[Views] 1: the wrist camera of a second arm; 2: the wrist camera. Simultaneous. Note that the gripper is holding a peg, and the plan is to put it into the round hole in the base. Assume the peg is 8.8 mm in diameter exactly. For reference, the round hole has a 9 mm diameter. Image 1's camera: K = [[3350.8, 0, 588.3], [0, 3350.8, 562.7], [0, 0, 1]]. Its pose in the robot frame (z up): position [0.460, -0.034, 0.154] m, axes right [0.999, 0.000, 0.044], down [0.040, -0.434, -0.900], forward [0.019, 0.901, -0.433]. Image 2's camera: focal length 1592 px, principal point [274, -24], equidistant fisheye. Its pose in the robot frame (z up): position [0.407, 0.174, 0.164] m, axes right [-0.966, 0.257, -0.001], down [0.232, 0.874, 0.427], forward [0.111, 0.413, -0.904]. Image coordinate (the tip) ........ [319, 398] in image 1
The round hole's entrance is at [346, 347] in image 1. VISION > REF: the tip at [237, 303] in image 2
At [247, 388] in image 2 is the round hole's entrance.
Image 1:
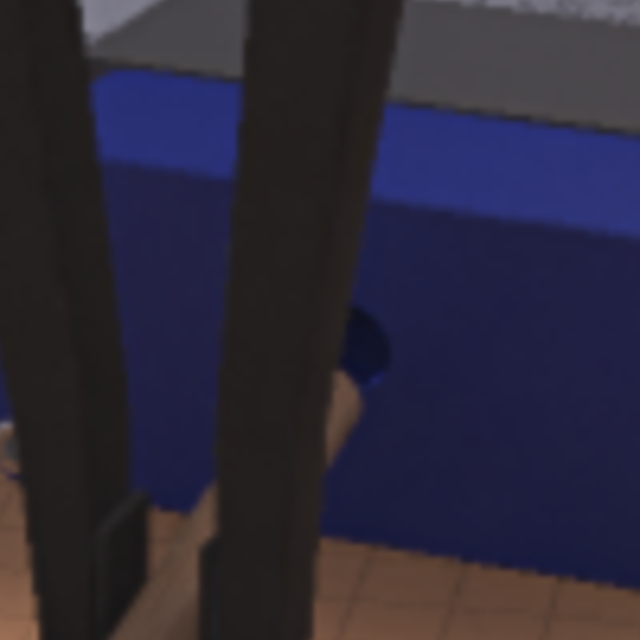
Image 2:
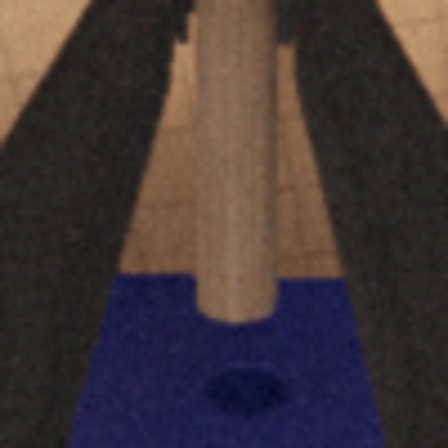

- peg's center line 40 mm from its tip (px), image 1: [175, 627]
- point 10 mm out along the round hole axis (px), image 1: [312, 381]
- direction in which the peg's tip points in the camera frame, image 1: [0.26, -0.56, 0.78]
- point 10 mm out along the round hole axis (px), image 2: [248, 319]
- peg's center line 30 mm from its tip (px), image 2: [235, 46]
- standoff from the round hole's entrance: 11.4 mm
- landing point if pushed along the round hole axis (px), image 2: [235, 382]
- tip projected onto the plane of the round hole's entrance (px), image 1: [358, 358]

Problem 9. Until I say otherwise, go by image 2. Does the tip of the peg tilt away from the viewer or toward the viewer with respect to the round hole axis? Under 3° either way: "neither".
toward

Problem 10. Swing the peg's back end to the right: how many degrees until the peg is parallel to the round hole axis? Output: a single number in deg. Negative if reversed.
1.3

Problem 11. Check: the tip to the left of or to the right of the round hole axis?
left

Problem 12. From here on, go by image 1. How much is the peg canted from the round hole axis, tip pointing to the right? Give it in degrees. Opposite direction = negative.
-0.8
